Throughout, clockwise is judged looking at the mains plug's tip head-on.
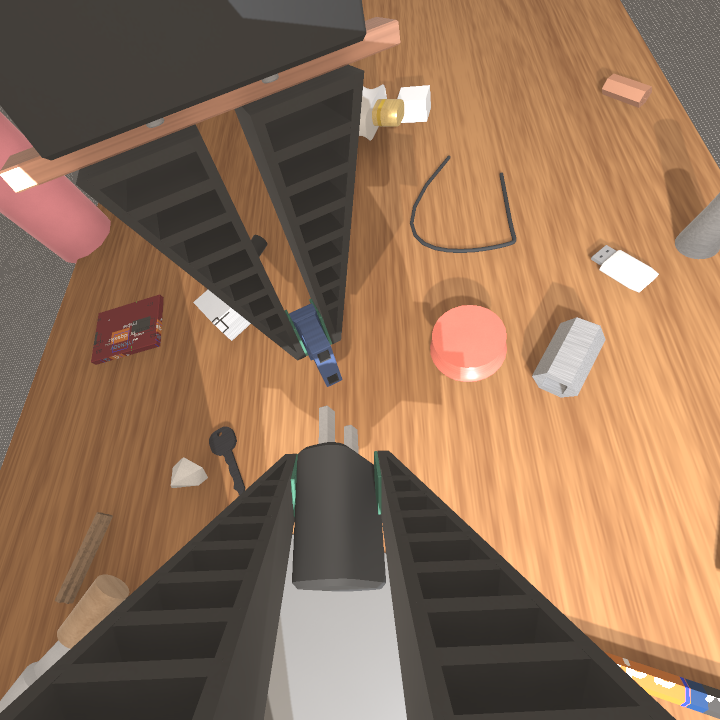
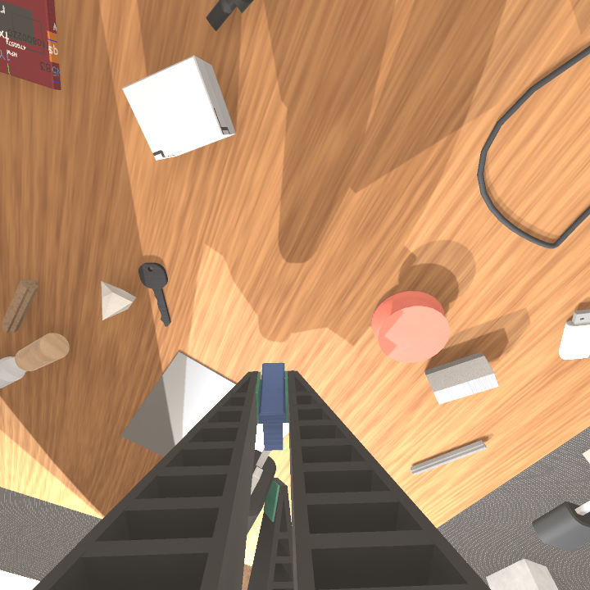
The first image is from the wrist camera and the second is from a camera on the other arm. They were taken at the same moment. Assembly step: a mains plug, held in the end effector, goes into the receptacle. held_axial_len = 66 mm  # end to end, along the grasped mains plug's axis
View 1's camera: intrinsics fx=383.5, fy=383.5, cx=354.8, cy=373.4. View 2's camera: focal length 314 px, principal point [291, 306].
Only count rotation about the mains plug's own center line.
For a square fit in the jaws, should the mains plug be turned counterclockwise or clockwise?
Counterclockwise
